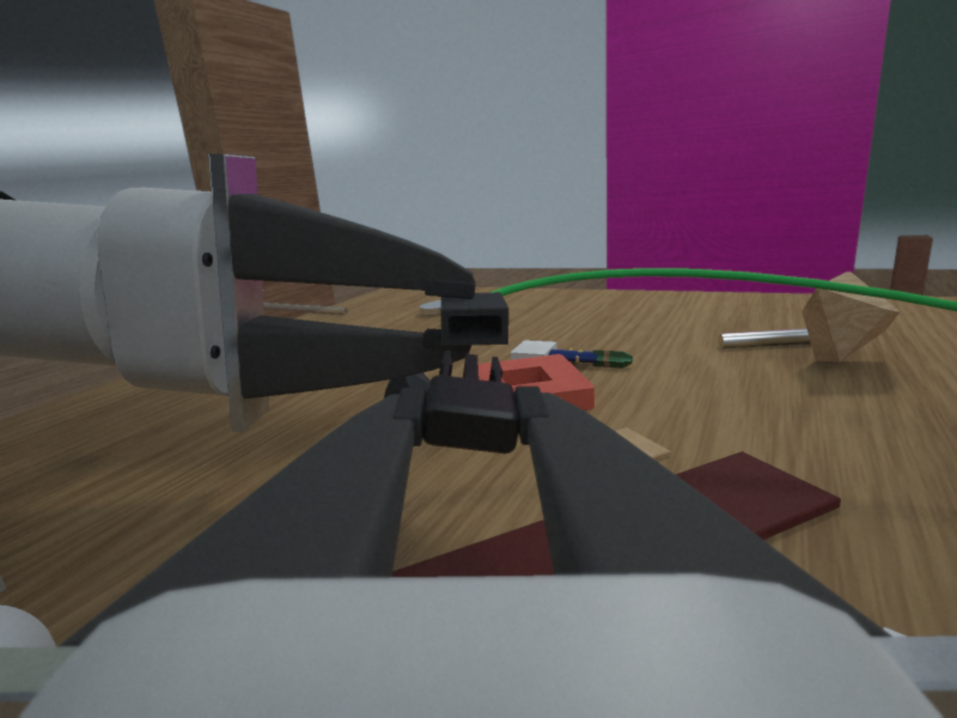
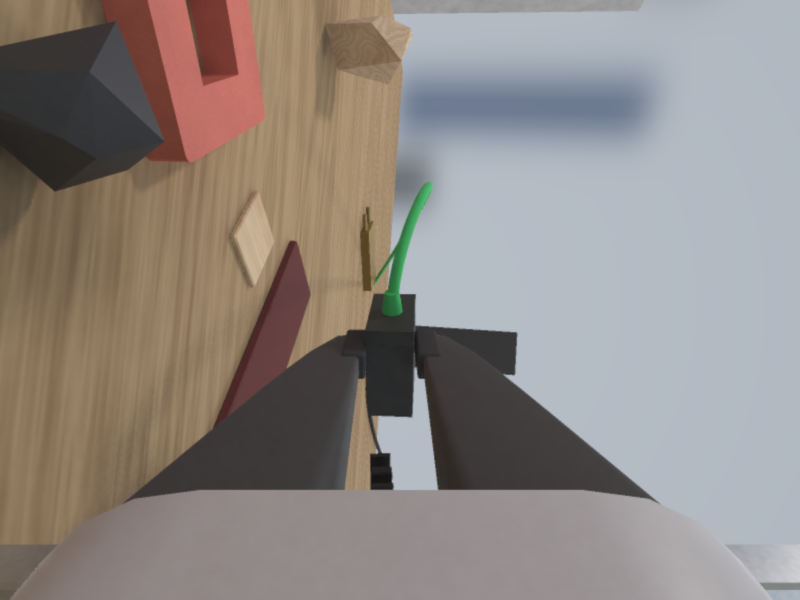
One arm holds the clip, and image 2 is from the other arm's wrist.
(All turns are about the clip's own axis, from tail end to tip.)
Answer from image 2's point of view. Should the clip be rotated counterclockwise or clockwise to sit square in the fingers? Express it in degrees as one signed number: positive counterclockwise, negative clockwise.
-8
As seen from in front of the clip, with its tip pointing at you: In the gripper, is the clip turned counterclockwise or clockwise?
Counterclockwise
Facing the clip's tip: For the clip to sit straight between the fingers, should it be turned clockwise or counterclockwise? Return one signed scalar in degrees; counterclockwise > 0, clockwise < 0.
-8
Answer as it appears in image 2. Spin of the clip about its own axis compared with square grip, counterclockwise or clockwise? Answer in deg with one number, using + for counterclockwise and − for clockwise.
8
